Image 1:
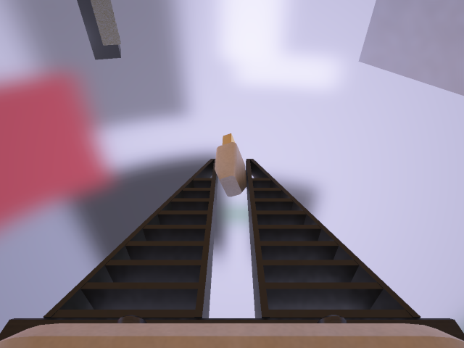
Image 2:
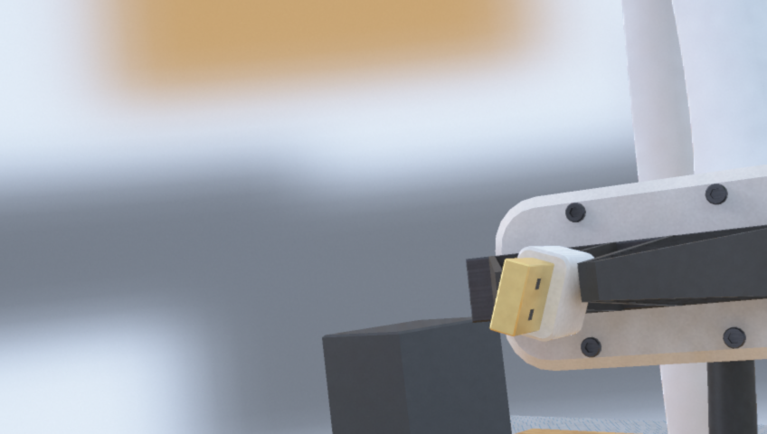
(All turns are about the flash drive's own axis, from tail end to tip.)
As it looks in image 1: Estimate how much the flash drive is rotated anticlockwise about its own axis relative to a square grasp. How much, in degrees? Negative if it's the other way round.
20

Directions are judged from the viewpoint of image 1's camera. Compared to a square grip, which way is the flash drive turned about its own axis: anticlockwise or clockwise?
anticlockwise

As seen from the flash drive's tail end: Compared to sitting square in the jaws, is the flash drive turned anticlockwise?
yes

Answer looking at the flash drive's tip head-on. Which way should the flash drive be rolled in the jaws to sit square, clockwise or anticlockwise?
anticlockwise
